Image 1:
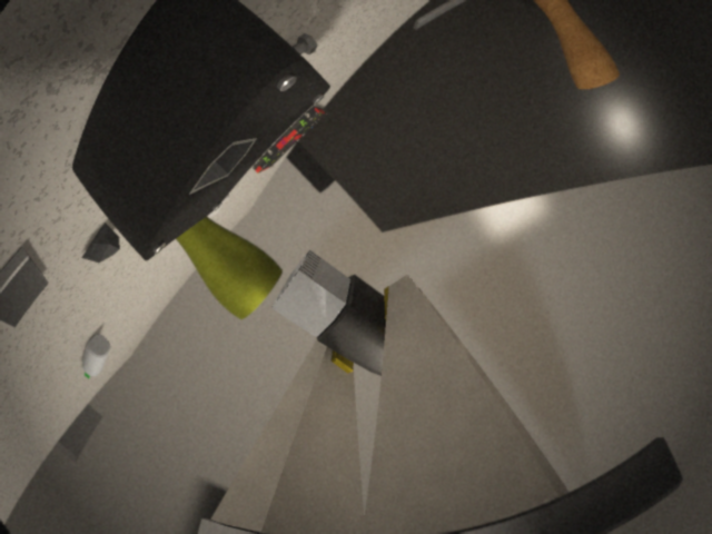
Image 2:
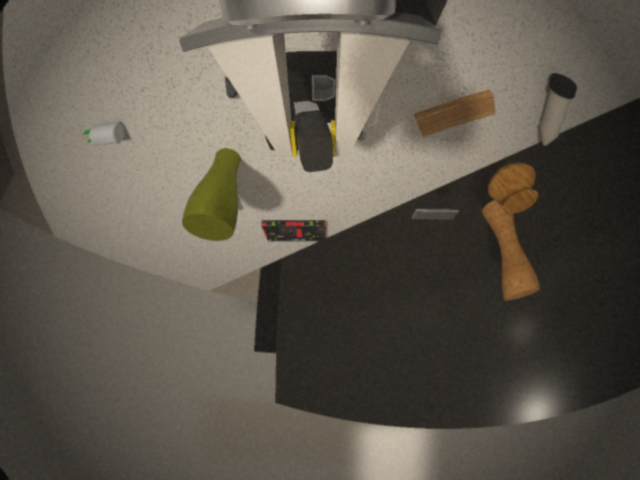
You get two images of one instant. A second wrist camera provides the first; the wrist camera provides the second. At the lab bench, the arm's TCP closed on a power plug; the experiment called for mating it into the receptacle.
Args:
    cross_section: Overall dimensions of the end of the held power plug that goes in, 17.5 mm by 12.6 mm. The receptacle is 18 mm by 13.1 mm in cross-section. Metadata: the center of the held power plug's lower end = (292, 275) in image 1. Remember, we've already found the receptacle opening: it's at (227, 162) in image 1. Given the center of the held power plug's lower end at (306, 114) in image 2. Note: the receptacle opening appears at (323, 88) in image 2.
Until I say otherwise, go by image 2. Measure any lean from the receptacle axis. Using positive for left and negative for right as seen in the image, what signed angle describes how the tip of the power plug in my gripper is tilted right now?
10°
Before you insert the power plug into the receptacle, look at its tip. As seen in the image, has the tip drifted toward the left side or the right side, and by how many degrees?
The left side, 10 degrees
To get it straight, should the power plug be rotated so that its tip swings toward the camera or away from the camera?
Toward the camera
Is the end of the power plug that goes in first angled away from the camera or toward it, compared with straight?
away
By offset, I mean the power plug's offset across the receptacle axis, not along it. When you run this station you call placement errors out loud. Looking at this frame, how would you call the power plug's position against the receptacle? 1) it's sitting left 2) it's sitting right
1
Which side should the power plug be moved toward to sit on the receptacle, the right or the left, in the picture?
right
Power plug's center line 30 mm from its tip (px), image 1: (376, 332)
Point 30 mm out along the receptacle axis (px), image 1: (309, 246)
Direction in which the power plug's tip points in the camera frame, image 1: [-0.78, -0.58, -0.25]
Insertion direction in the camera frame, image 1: [-0.65, -0.67, -0.36]
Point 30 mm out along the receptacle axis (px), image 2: (323, 111)
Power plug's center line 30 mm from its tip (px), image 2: (314, 144)
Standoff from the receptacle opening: 32.9 mm
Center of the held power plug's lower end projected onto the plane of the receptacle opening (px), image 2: (308, 88)
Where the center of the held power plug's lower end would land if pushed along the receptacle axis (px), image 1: (205, 190)
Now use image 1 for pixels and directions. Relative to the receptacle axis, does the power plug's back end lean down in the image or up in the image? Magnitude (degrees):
Up, 8°
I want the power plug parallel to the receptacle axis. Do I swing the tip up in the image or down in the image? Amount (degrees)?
Up, 8°
